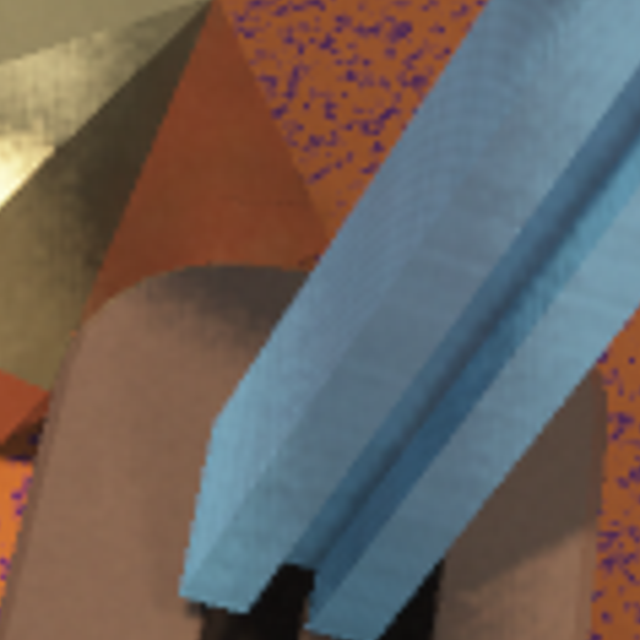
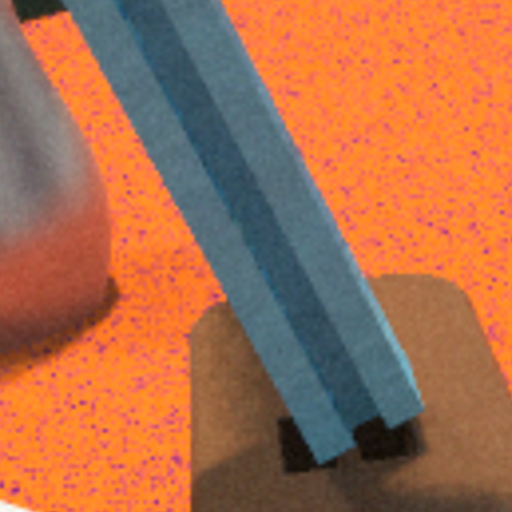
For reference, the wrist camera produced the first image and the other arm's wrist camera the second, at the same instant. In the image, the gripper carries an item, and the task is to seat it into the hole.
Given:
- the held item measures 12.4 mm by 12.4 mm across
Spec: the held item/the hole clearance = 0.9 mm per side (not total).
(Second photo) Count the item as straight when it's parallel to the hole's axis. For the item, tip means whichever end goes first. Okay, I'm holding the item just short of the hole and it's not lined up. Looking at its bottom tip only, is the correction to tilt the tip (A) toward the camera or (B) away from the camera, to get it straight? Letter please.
A

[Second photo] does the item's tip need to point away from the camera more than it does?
no

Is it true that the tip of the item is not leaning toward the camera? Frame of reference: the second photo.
Yes

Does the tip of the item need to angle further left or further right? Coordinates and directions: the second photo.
Further left

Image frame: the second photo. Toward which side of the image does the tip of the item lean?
Right

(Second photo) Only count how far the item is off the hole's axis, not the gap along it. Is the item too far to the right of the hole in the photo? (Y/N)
Y
